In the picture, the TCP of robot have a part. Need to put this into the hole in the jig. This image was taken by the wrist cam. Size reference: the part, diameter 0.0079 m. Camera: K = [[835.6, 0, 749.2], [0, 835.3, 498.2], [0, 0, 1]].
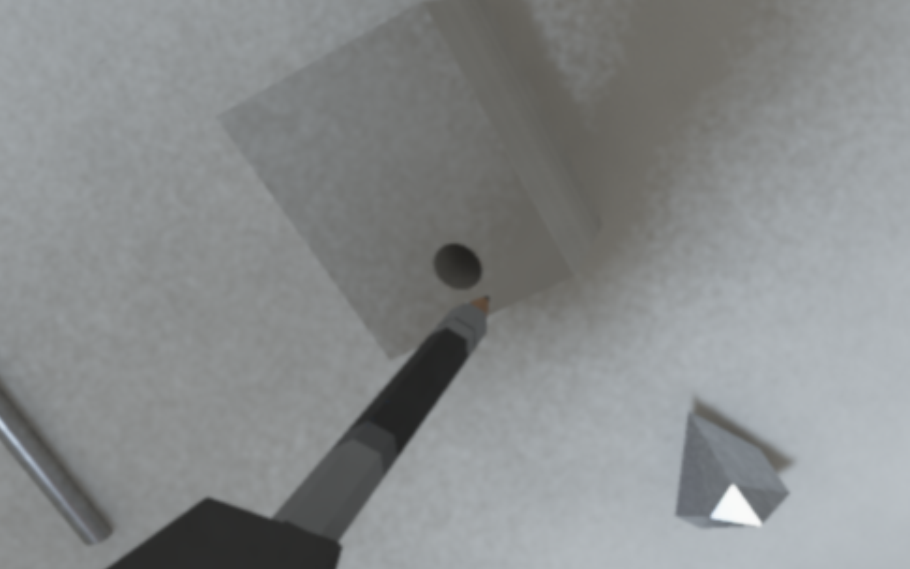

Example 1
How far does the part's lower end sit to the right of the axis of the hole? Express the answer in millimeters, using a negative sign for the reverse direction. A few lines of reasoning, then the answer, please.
Leading end at [487, 297], hole at [457, 267]
Gap along the axis ≈ 6.2 mm
Pushed straight in, it lands at [494, 288]
Its miss has a component of 33.7 px right
Scale that way ≈ 4.59 px/mm
Offset = 33.7 / 4.59 = 7.3 mm
Answer: 7.3
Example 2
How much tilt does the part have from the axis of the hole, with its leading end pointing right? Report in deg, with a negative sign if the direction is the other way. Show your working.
Leading end at [487, 297]
50 mm back along its center line: [409, 397]
If it were straight, that would be at [409, 397]
The difference has a component of 0.0 px left
At about 6.16 px/mm, that's 0.0 / 6.16 = 0.0 mm
Its rear end leans asin(0.0 / 50) = 0° that way
Answer: 0
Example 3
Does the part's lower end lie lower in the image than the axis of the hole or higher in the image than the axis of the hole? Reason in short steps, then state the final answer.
Leading end at [487, 297], hole at [457, 267]
Gap along the axis ≈ 6.2 mm
Pushed straight in, it lands at [494, 288]
Its miss has a component of 21.0 px toward the bottom of the picture
Scale that way ≈ 4.59 px/mm
Offset = 21.0 / 4.59 = 4.6 mm
Answer: lower
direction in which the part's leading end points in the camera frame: [-0.01, -0.53, 0.85]
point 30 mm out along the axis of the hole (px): [411, 315]
